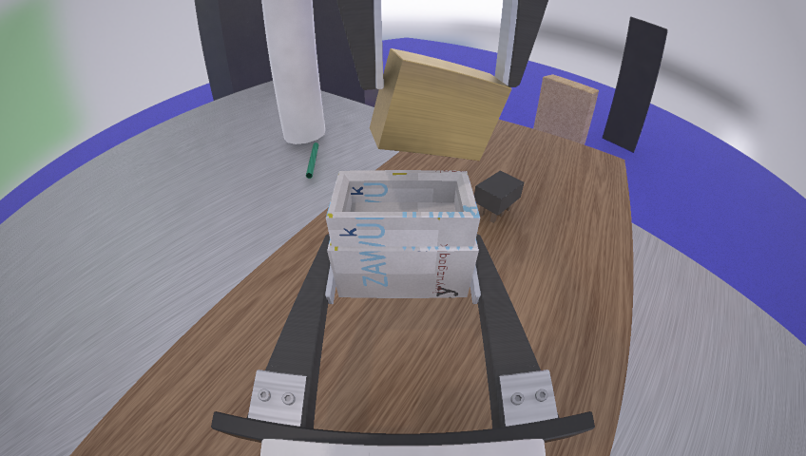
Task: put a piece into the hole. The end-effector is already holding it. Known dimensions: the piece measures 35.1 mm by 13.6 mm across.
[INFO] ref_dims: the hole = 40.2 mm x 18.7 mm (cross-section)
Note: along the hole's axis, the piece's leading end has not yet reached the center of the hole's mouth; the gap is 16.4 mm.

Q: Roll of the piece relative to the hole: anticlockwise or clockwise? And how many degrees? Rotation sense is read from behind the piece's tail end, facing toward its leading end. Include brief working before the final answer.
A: Across its leading end, its midline runs from [373, 138] to [470, 150]
Matched to the hole, that would run from [372, 131] to [475, 158]
So it's rolled about 16° anticlockwise
Final answer: anticlockwise, 16°

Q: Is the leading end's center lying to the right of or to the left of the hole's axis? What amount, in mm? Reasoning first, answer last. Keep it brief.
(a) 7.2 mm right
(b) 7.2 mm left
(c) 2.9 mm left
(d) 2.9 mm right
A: Leading end at [425, 144], hole at [403, 190]
Gap along the axis ≈ 16.4 mm
Pushed straight in, it lands at [423, 185]
Its miss has a component of 20.6 px to the right
Scale that way ≈ 2.88 px/mm
Offset = 20.6 / 2.88 = 7.2 mm
Final answer: a

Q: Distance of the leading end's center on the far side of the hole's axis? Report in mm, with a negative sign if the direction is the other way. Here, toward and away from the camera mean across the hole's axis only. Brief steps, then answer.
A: Leading end at [425, 144], hole at [403, 190]
Gap along the axis ≈ 16.4 mm
Pushed straight in, it lands at [423, 185]
Its miss has a component of 5.4 px further from the camera
Scale that way ≈ 1.66 px/mm
Offset = 5.4 / 1.66 = 3.3 mm
Final answer: +3.3

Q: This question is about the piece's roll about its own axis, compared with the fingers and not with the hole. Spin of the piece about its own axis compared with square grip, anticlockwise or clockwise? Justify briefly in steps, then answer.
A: Across its leading end, its midline runs from [373, 138] to [470, 150]
Square in the fingers, that would run from [372, 135] to [472, 153]
So it's rolled about 6° anticlockwise
Final answer: anticlockwise

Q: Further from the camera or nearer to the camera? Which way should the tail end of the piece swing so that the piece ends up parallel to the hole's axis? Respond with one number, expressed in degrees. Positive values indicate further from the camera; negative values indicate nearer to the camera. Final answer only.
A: -2

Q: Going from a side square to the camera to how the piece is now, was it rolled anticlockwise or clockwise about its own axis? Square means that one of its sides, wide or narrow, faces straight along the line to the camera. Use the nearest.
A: anticlockwise
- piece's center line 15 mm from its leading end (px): [440, 102]
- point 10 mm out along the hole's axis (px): [403, 165]
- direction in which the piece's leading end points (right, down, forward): [-0.27, 0.72, 0.64]
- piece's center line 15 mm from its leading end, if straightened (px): [427, 100]
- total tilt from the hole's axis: 15°
